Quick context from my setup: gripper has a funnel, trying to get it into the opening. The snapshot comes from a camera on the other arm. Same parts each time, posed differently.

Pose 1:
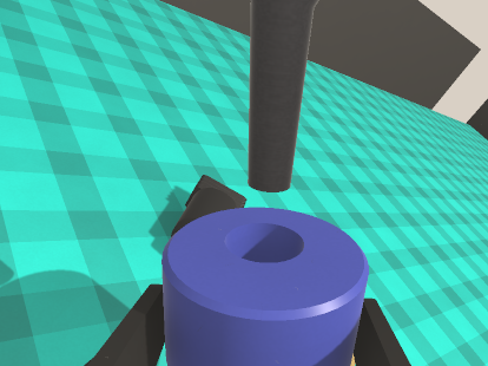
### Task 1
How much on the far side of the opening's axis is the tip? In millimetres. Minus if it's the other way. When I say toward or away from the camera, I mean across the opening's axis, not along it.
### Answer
0.0
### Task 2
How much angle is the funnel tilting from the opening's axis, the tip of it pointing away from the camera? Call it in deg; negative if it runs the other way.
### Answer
0
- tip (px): (269, 184)
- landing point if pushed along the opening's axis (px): (264, 241)
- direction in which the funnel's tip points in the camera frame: [-0.10, 0.90, 0.42]

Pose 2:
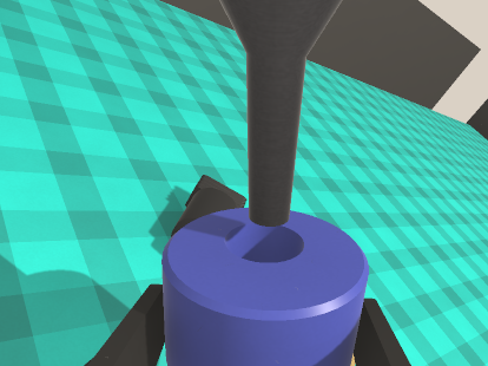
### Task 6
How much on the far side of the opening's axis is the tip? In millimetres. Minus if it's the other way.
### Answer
1.6
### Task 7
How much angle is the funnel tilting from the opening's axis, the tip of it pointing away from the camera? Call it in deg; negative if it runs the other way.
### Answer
2
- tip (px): (269, 216)
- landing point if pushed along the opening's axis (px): (267, 238)
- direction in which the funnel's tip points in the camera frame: [-0.07, 0.89, 0.45]

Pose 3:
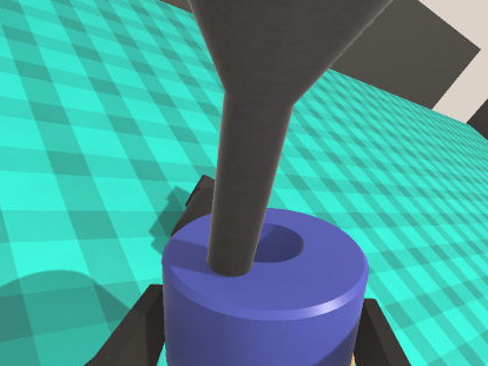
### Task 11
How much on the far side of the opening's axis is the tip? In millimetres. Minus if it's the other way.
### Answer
-10.7
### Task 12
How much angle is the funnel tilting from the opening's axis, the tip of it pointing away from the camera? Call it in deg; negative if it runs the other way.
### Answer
7
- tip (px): (229, 261)
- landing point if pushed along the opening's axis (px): (229, 265)
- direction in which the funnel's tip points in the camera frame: [-0.22, 0.83, 0.51]

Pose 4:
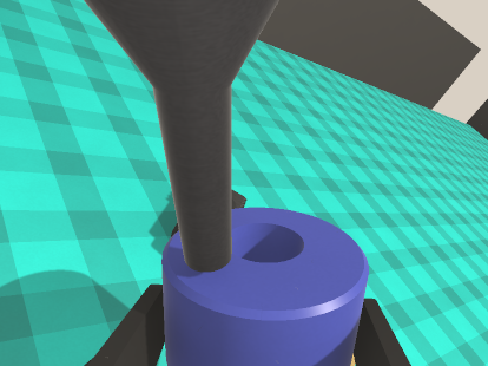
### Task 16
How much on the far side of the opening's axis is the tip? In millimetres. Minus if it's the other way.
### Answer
-12.0
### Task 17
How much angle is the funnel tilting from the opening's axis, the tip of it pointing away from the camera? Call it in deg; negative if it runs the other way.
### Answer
12
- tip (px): (208, 255)
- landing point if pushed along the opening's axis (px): (208, 269)
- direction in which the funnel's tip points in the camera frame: [-0.06, 0.80, 0.60]
